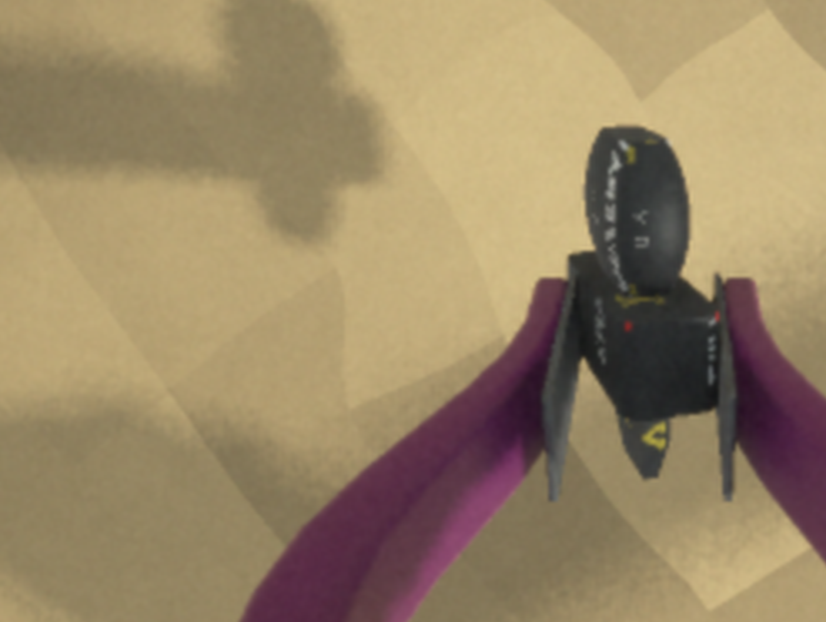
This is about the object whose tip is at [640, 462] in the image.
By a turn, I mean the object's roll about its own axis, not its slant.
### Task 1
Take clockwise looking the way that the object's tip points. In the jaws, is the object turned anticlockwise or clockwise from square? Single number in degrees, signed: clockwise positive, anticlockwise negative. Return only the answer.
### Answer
-17
